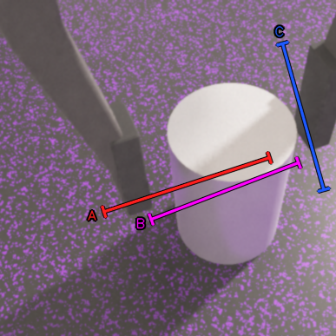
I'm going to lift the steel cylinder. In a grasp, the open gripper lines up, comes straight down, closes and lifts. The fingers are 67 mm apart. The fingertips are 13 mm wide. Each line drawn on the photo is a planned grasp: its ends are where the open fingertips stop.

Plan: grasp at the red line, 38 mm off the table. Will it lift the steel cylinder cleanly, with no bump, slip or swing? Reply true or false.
false
